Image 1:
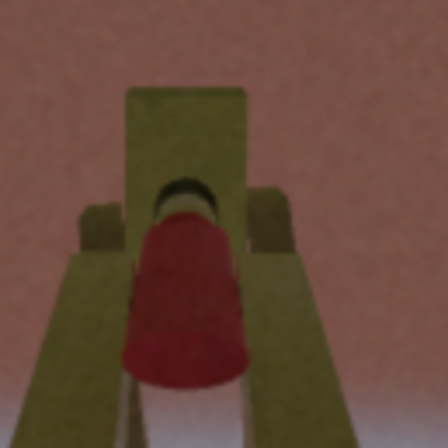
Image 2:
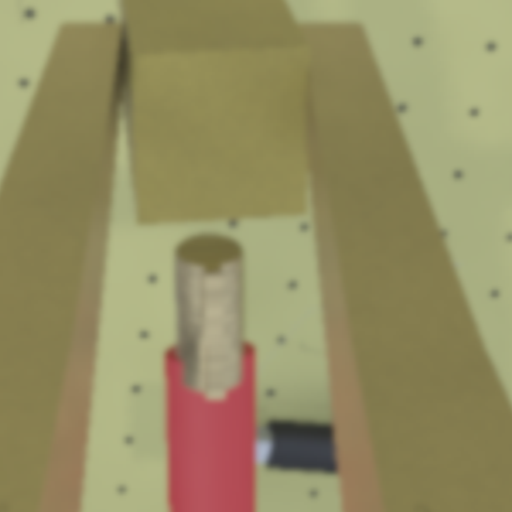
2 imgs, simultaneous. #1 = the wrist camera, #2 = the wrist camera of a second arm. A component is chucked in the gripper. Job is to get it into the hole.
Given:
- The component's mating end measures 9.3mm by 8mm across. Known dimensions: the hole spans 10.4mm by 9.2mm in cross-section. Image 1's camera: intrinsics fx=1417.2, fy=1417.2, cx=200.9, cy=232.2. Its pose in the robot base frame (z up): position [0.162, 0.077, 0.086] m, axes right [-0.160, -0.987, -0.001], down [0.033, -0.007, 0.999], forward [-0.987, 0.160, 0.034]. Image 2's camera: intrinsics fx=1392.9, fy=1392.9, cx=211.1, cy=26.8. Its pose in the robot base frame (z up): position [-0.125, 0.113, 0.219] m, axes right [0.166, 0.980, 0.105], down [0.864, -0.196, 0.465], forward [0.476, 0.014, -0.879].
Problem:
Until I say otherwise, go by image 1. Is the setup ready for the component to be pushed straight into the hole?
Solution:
Yes. It's lined up and straight, so push it straight in.
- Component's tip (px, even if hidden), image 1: (185, 222)
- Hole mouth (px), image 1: (185, 209)
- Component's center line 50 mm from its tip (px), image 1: (185, 300)
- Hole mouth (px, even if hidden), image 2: (207, 161)
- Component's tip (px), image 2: (208, 249)
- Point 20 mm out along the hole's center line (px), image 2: (209, 317)
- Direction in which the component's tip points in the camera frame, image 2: [-0.01, -0.94, -0.35]
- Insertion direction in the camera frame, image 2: [-0.01, -0.94, -0.35]
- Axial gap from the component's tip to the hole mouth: 11.2 mm
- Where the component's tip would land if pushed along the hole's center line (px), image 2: (207, 161)
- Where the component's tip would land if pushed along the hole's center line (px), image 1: (185, 209)
